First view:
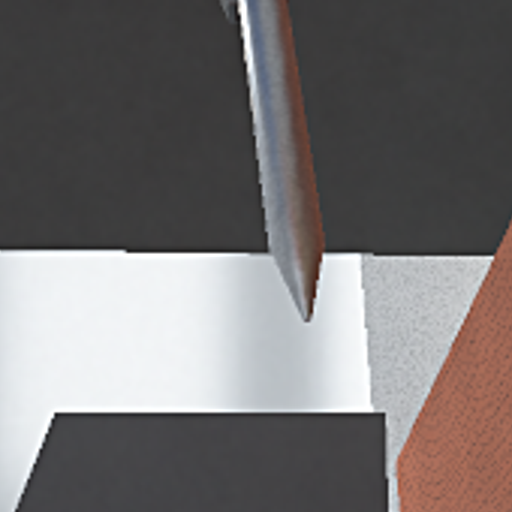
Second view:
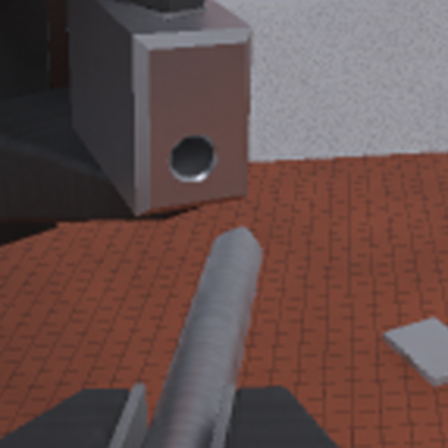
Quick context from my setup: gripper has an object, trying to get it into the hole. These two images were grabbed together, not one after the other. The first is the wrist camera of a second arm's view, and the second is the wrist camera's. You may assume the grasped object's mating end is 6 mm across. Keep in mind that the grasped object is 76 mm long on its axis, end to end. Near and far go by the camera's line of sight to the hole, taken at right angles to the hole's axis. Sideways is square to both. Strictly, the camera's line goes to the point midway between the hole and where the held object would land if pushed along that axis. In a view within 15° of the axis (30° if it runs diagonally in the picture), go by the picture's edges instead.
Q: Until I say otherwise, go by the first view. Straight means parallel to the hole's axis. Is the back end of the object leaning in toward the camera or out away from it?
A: toward

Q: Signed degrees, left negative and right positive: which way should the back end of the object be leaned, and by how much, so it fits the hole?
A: +11°

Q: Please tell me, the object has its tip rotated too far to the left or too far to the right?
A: Too far to the right.

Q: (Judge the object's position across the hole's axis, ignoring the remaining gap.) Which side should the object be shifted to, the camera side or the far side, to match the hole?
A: The far side, 1.3 mm.

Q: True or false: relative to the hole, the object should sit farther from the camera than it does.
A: True

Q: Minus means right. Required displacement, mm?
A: 0.7 mm

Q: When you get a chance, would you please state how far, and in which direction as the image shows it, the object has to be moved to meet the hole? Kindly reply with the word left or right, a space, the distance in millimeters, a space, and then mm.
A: left 0.7 mm
